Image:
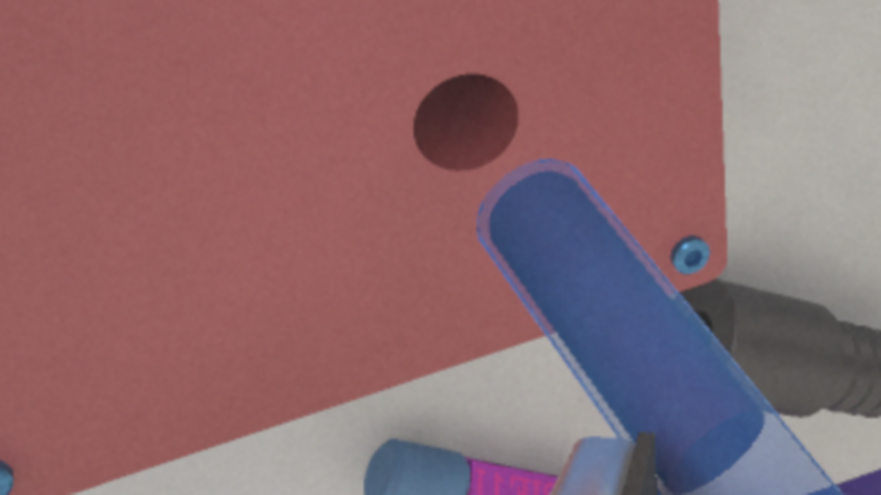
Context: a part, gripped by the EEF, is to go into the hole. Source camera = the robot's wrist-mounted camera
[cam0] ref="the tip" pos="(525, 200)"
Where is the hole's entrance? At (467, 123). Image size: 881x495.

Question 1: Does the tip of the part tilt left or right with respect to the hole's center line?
Left

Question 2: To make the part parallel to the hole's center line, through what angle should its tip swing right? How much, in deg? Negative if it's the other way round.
10

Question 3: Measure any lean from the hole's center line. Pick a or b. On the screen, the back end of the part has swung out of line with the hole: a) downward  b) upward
a

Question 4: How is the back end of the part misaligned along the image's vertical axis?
Tilted down

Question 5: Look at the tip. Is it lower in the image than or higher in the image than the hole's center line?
Higher
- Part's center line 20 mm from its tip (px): (649, 363)
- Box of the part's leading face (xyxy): [477, 158, 572, 240]
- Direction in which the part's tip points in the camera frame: [-0.58, -0.61, 0.54]
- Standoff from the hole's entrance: 21 mm
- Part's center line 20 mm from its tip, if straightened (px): (610, 327)
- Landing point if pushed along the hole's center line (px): (463, 106)
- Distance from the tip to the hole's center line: 2 mm
